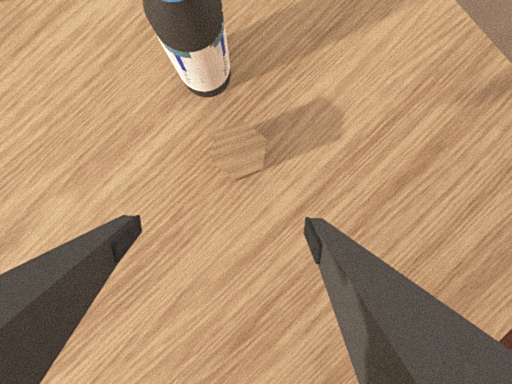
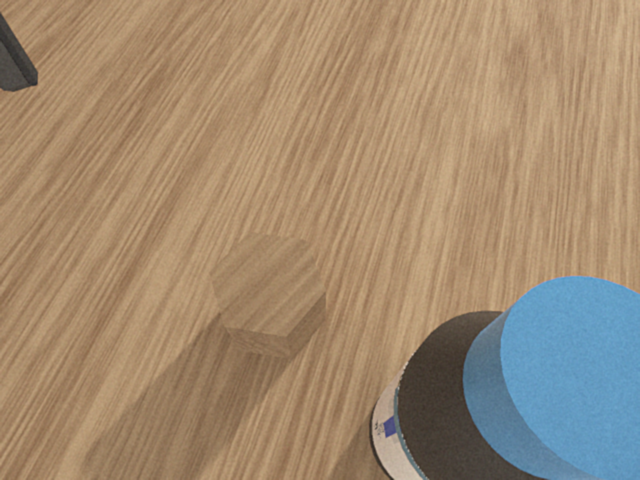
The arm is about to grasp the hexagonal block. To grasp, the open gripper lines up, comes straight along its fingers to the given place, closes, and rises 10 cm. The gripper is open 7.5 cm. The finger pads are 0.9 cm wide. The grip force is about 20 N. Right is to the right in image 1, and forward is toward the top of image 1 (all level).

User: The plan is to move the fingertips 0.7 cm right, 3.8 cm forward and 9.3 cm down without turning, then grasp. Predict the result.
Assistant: It's held firmly, and lifts cleanly.

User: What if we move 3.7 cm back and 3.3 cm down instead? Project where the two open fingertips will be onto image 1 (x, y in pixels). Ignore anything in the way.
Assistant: (164, 279) and (291, 280)

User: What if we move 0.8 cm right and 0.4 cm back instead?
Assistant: (160, 232) and (321, 234)
